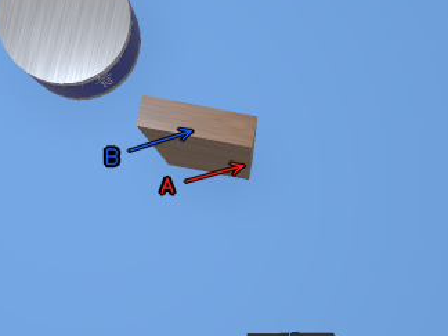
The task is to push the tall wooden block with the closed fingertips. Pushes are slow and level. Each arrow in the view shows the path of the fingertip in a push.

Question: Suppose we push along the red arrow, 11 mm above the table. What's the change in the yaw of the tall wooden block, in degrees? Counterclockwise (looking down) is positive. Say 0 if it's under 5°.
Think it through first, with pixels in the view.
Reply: The push goes from (186, 181) to (242, 165).
In the view, it goes mostly right.
The center of mass is at (205, 144). Projected to the push's height, it's at (209, 158).
The push's line passes below the center of mass.
Pushing right, below the center of mass, turns it counterclockwise.
Answer: 16
